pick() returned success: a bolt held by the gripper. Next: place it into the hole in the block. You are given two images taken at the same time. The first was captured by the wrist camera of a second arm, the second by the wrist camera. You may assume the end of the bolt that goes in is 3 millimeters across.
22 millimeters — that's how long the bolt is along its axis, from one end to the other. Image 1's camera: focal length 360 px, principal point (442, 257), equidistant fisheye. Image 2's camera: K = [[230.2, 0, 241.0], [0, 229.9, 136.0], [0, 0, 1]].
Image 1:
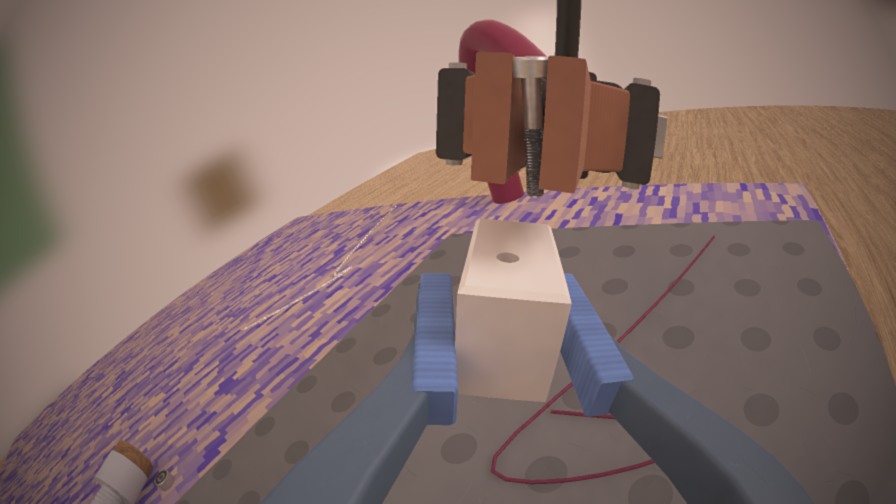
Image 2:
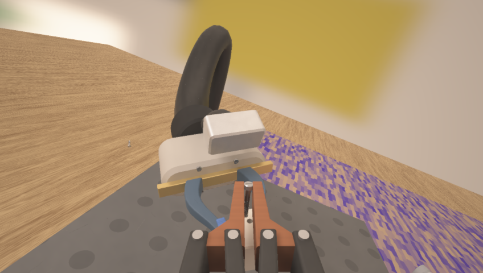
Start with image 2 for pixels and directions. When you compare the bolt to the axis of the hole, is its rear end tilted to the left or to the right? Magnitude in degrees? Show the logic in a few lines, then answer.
Leading end at (245, 216)
20 mm back along its center line: (248, 186)
If it were straight, that would be at (245, 189)
The difference has a component of 3.0 px to the right
At about 1.79 px/mm, that's 3.0 / 1.79 = 1.7 mm
Its rear end leans asin(1.7 / 20) = 5° that way, so its leading end points to the left
So: Right, 5 degrees

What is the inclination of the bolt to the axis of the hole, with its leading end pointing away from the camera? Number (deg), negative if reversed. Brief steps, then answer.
Leading end at (245, 216)
20 mm back along its center line: (248, 186)
If it were straight, that would be at (245, 189)
The difference has a component of 3.9 px further from the camera
At about 1.18 px/mm, that's 3.9 / 1.18 = 3.3 mm
Its rear end leans asin(3.3 / 20) = 9° that way, so its leading end points nearer to the camera
So: -9

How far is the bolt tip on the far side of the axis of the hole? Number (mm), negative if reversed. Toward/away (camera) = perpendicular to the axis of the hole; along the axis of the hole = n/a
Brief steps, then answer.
Image 2: leading end at (245, 216), hole at (249, 221)
Image 1: leading end at (535, 194), hole at (507, 257)
Let g be the gap along the axis, d the offset away from image 2's camera, and s the offset to the right in image 2
s ≈ -2.7 mm
In image 2 it looks 2.7 mm out along the axis: 0.67 g + 0.74 d + 0.01 s = 2.7
In image 1 it looks 10.6 mm out along the axis: 0.9 g - 0.42 d + 0.07 s = 10.6
Solving: g = 9.6 mm, d = -5.0 mm
So: -5.0

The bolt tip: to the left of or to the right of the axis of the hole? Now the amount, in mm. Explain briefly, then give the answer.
Leading end at (245, 216), hole at (249, 221)
Gap along the axis ≈ 9.6 mm
Pushed straight in, it lands at (245, 227)
Its miss has a component of 4.3 px to the left
Scale that way ≈ 1.61 px/mm
Offset = 4.3 / 1.61 = 2.7 mm
So: Left, 2.7 mm
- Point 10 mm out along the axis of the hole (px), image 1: (513, 197)
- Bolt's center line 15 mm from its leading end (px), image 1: (532, 102)
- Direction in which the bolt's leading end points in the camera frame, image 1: [0.12, 0.83, 0.54]
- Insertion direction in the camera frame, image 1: [-0.02, 0.90, 0.44]
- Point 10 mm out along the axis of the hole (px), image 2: (249, 209)
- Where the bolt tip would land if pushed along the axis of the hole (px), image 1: (529, 248)

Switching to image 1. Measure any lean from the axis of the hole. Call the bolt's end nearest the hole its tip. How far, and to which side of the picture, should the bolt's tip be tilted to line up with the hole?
6° to the left

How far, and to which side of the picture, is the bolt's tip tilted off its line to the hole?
6° to the right
